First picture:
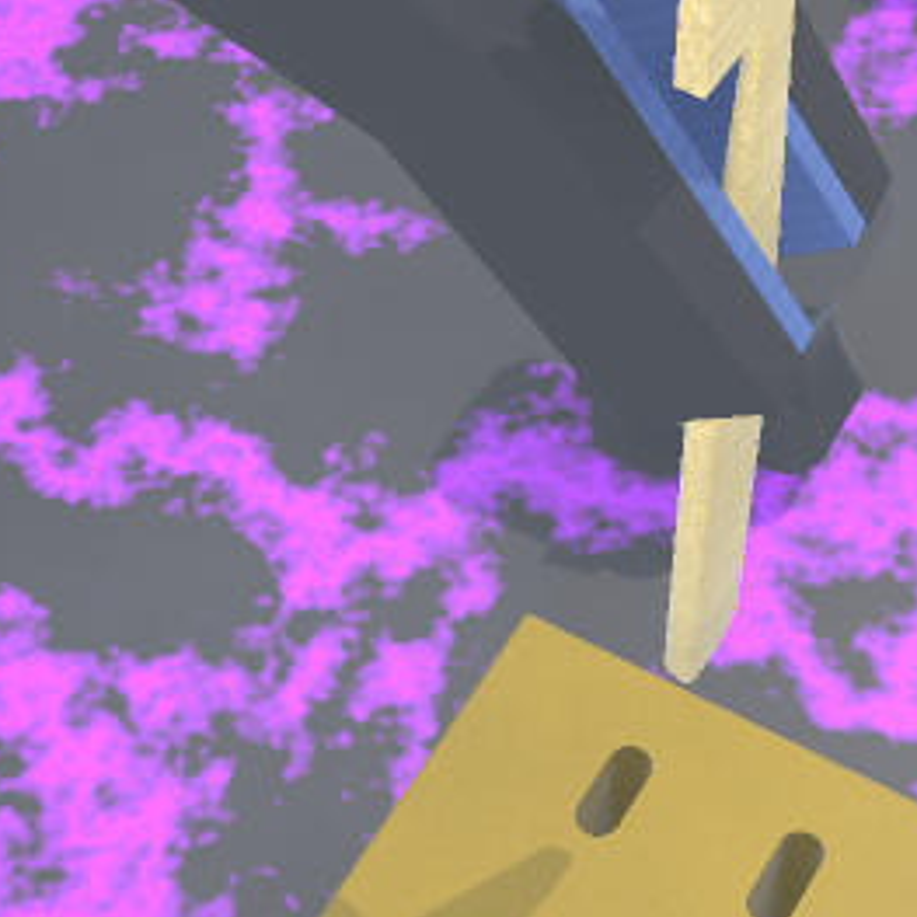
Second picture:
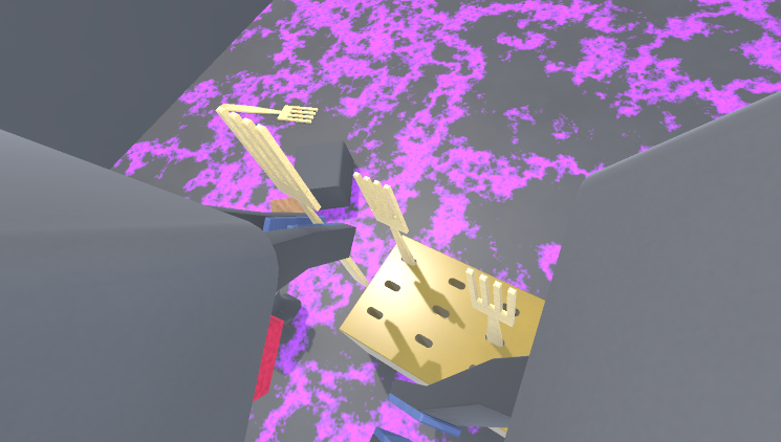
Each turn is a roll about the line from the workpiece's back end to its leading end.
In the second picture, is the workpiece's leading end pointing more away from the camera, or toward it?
Away
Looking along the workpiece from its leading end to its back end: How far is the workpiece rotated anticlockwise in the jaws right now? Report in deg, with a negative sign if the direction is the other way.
9
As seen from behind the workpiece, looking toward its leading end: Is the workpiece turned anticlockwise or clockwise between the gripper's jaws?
Clockwise
